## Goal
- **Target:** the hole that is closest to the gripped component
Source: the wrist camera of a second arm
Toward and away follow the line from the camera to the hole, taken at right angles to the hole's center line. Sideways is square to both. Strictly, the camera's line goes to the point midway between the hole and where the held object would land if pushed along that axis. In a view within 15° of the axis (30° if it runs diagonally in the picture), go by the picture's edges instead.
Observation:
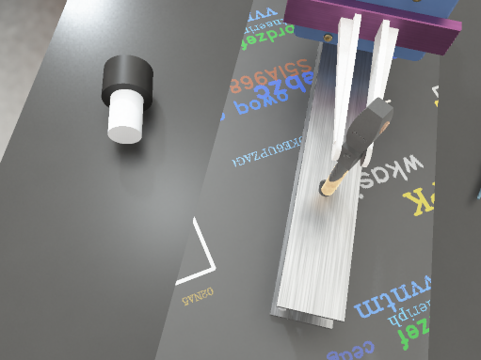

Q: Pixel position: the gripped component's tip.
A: (328, 188)
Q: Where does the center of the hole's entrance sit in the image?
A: (325, 188)
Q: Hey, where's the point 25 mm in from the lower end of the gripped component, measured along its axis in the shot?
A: (344, 163)
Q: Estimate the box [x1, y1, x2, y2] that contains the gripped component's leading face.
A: [321, 181, 336, 195]
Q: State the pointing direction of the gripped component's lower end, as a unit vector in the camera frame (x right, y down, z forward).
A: [-0.11, 0.43, 0.90]
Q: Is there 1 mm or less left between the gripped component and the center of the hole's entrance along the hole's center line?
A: Yes
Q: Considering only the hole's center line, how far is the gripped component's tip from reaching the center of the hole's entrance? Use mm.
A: 0.3 mm
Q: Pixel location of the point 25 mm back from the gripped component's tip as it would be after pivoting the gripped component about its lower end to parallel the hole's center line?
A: (343, 164)
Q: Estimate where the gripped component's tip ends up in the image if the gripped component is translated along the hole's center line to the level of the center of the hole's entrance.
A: (328, 188)
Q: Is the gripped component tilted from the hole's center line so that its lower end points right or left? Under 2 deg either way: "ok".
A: ok
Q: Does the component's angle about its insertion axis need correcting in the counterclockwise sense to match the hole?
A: Yes.
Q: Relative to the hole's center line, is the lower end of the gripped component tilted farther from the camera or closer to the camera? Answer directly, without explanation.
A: Closer
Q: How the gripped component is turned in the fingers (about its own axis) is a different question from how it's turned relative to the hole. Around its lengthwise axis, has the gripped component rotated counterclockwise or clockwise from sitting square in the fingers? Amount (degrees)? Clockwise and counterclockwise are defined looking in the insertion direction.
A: 30 deg clockwise
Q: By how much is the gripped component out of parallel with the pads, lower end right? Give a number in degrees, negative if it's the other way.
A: -3
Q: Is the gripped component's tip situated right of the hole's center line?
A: Yes
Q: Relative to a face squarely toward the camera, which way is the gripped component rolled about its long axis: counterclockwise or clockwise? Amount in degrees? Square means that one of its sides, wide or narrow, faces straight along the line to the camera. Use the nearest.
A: 9 deg clockwise
